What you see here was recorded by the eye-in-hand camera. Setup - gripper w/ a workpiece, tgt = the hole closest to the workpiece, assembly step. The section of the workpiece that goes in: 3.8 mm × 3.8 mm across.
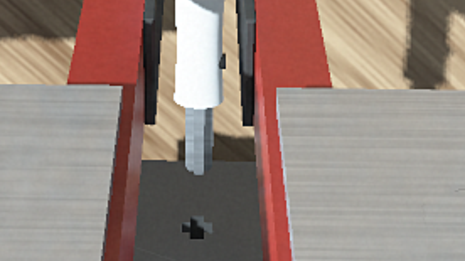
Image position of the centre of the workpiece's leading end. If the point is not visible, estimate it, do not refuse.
(198, 168)

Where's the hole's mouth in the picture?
(197, 227)

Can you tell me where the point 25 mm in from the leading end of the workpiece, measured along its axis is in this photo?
(199, 13)

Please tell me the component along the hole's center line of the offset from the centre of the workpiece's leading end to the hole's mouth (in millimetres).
7.6 mm

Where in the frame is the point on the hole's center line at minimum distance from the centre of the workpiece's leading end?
(197, 183)

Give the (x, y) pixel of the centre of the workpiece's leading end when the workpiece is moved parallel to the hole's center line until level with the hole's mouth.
(198, 212)

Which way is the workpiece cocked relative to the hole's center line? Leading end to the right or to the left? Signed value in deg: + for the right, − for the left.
0

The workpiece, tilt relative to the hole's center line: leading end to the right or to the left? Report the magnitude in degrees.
0°

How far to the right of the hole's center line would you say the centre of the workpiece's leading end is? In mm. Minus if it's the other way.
0.2

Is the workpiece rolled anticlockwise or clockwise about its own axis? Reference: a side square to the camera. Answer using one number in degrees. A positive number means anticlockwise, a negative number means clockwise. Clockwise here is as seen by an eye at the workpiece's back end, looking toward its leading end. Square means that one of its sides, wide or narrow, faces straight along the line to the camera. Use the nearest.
0

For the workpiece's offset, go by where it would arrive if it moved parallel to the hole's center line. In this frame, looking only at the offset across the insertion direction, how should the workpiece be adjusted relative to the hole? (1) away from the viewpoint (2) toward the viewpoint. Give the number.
2

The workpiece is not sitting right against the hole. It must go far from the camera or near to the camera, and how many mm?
Near to the camera, by 3.0 mm.
